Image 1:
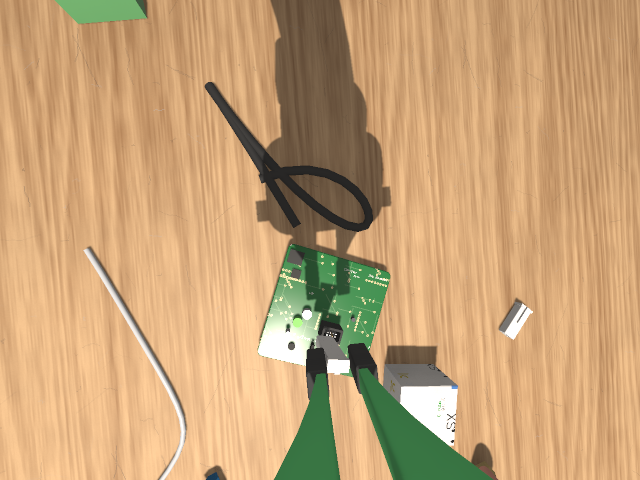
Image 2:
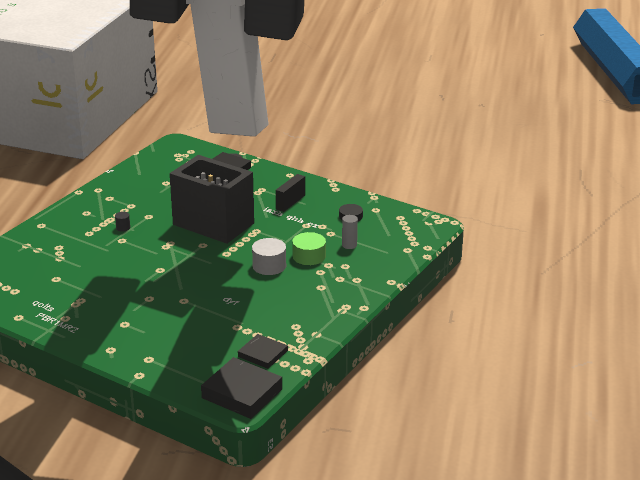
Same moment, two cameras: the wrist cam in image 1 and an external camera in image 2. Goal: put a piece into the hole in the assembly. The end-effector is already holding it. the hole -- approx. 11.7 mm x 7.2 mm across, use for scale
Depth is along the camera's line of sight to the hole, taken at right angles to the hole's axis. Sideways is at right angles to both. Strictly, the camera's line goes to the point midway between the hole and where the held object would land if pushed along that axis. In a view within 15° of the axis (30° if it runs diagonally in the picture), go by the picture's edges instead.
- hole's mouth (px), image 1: [331, 335]
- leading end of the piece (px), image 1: [324, 340]
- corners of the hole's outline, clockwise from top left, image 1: [325, 328], [341, 332], [338, 342], [322, 338]
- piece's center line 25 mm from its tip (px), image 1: [335, 361]
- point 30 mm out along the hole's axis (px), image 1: [341, 356]
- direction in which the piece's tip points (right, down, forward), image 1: [-0.24, -0.05, 0.97]
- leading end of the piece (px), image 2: [239, 129]
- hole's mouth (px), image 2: [211, 172]
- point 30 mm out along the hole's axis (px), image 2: [205, 41]
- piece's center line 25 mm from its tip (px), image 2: [223, 11]
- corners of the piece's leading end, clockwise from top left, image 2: [208, 133], [222, 121], [269, 125], [255, 137]
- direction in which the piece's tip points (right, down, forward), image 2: [0.10, 0.88, 0.46]
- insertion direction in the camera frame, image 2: [-0.01, 0.85, 0.52]
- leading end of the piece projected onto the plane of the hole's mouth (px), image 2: [240, 182]
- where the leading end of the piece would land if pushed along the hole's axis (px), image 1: [321, 332]
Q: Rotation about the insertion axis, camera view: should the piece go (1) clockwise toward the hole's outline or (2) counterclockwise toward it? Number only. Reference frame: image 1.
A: 1
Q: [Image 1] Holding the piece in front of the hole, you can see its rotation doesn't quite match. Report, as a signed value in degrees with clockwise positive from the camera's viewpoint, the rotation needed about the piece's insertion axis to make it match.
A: +9 degrees
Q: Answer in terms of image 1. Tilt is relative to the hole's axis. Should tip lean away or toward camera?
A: away
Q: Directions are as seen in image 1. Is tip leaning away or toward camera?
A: toward
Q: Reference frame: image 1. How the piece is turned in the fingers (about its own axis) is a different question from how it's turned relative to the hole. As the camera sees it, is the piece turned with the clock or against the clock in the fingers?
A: with
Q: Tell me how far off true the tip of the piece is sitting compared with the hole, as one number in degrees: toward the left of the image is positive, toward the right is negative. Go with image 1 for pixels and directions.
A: 5°
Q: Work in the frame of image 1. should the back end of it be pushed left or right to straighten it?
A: left
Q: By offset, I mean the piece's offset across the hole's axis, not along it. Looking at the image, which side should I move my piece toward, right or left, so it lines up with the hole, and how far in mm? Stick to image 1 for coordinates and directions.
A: Right, 6.1 mm
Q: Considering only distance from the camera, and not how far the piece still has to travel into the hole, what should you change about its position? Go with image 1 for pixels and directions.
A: Move it farther from the camera
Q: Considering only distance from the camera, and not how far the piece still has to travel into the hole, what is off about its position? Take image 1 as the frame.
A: It is too close to the camera
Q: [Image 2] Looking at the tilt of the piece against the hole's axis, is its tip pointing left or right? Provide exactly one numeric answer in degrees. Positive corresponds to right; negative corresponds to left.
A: +5
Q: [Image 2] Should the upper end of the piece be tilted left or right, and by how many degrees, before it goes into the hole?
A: Right, 5 degrees
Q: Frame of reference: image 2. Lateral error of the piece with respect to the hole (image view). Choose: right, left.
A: Right
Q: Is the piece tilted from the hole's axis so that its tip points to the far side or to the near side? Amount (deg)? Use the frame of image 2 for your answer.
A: near side, 4°
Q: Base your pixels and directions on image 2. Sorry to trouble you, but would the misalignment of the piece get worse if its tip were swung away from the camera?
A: No
